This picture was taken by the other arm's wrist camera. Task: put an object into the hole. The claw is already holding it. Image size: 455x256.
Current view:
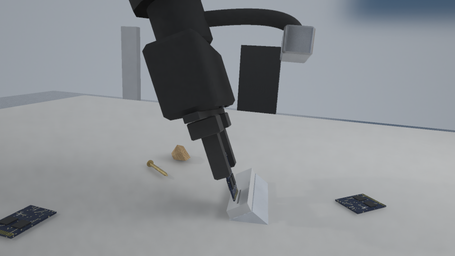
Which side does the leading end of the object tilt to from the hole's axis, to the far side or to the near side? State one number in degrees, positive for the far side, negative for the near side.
-5.9

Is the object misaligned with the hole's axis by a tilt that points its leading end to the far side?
no

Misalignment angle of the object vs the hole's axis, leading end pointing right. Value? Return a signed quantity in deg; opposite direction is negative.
-8.7

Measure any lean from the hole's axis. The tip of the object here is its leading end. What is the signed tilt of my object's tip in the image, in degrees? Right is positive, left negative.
-8.7°

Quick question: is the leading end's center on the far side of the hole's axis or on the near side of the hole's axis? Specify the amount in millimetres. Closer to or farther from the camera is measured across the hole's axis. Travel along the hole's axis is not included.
Hard to tell from this view: somewhere between 10.0 mm to the near side and 1.0 mm to the far side. A closer look or another angle would help.

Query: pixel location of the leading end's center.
(236, 196)

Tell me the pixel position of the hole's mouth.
(239, 196)

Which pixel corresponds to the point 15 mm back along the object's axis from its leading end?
(231, 181)

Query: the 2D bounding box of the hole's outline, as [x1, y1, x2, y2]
[236, 189, 241, 204]

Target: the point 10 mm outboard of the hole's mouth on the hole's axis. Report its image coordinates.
(234, 187)

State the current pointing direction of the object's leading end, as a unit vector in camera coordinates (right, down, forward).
[0.30, 0.95, 0.04]

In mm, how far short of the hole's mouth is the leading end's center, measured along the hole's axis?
3.7 mm

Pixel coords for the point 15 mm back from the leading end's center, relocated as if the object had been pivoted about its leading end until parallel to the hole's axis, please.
(229, 182)

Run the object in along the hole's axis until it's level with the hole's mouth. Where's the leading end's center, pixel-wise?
(237, 199)

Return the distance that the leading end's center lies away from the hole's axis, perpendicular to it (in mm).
6.6 mm
